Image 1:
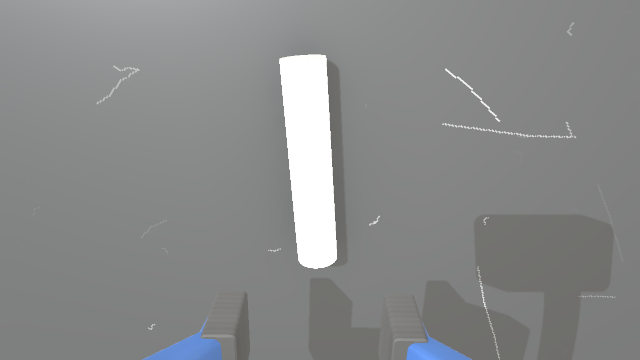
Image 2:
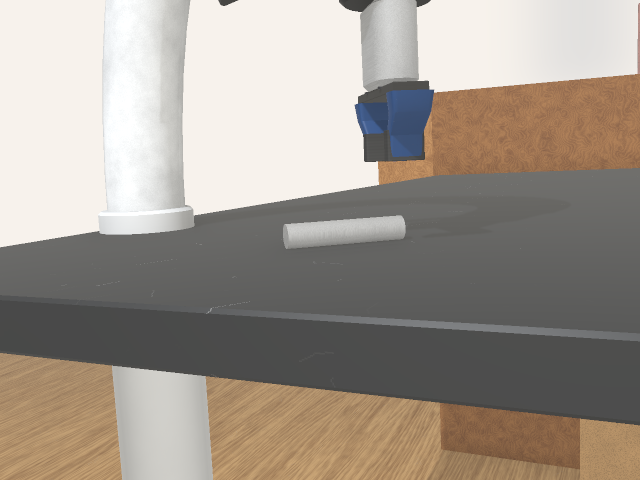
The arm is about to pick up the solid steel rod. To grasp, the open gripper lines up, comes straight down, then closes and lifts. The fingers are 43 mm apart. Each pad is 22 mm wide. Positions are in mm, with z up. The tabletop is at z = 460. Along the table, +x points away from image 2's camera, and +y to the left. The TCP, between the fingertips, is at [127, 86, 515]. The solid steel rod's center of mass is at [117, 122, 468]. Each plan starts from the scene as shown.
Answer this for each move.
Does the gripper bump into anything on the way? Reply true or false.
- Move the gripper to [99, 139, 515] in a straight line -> false
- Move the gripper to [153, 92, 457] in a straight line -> true
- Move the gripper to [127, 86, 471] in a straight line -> false
